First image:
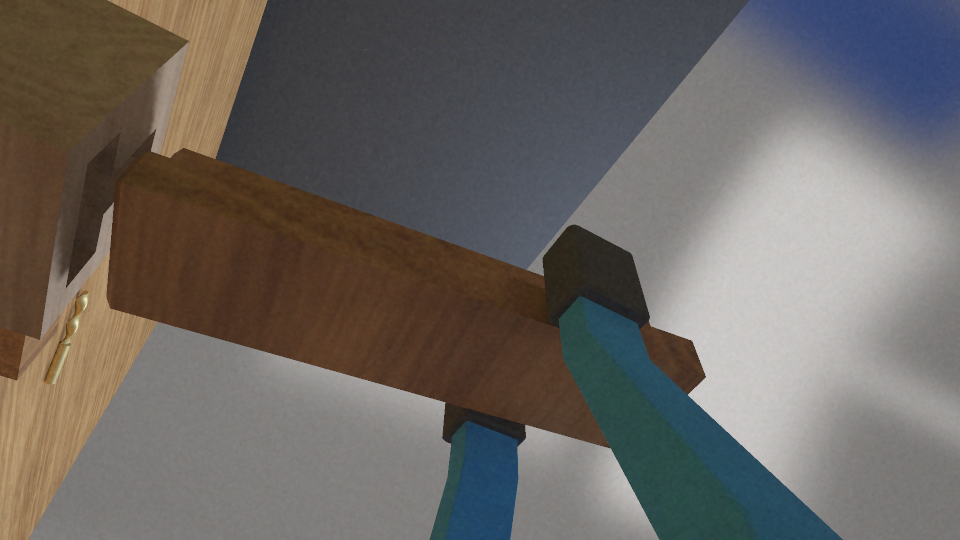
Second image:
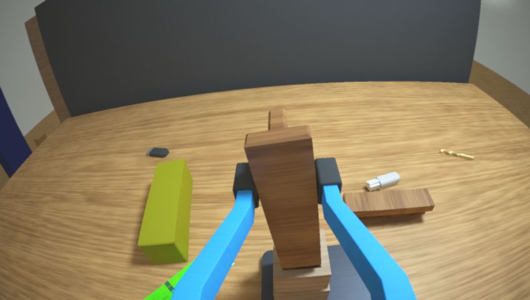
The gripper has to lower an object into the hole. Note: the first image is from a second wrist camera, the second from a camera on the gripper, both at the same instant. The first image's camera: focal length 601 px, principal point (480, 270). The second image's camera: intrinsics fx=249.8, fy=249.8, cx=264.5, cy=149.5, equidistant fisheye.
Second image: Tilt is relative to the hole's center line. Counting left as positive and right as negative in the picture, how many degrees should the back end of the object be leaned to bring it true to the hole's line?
-5.6°
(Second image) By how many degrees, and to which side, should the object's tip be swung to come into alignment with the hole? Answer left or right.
5.6 degrees, left
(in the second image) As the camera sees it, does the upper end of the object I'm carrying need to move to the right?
Yes
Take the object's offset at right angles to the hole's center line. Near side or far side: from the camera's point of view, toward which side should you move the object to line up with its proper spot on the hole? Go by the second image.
Far side
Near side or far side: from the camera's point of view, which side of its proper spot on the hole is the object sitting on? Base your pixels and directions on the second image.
Near side
